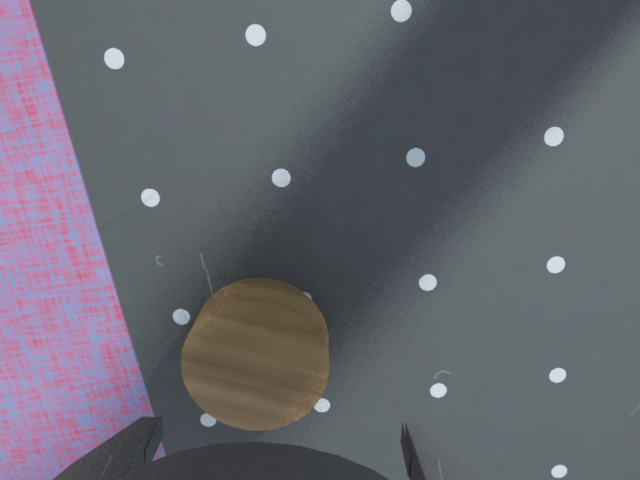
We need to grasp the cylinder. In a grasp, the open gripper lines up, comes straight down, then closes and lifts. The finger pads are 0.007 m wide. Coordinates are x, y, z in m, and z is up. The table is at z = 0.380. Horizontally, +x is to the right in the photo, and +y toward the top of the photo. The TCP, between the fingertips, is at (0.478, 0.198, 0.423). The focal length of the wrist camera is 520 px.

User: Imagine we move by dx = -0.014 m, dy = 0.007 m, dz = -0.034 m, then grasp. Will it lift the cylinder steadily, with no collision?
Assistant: Yes.

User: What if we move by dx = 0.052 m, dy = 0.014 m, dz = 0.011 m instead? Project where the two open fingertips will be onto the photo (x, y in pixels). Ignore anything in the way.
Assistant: (332, 410) and (593, 416)

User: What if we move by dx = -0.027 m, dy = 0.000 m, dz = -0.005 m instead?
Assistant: (81, 415) and (313, 421)

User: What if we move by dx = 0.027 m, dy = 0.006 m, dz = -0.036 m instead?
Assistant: (261, 349) and (460, 354)

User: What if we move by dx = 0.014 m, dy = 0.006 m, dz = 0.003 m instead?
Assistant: (204, 416) and (449, 422)
